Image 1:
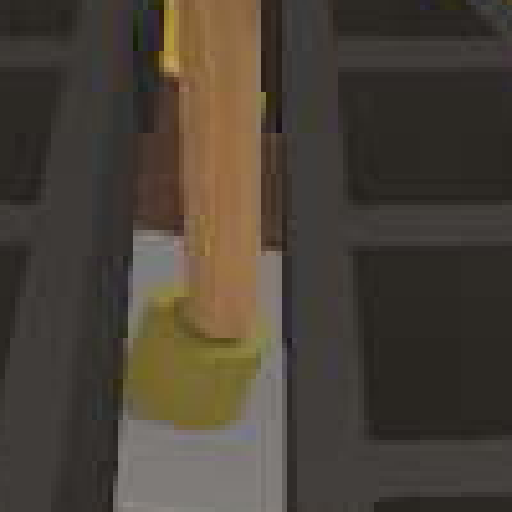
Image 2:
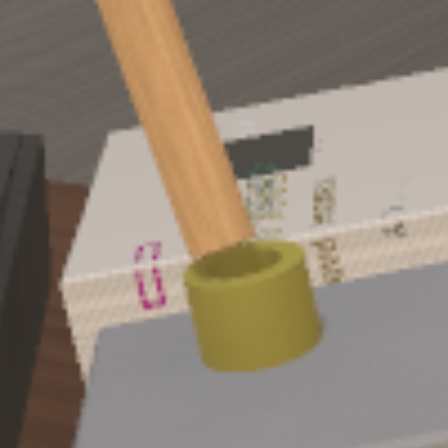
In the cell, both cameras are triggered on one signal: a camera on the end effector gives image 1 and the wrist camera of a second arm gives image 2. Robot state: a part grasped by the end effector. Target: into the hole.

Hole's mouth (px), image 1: (208, 319)
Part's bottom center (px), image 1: (224, 312)
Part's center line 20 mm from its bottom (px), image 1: (221, 180)
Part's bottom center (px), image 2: (223, 248)
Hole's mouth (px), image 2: (243, 263)
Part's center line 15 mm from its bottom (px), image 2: (179, 128)
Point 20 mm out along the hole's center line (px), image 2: (207, 102)
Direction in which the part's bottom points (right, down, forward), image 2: [0.34, 0.94, -0.03]
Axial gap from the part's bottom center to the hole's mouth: 0.3 cm
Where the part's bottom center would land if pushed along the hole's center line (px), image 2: (228, 268)
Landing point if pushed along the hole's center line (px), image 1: (217, 329)
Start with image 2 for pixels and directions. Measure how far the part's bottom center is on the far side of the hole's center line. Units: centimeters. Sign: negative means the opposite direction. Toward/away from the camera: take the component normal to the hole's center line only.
-0.1
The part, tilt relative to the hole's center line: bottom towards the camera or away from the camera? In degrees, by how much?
20° towards
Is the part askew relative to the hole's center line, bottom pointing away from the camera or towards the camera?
Towards
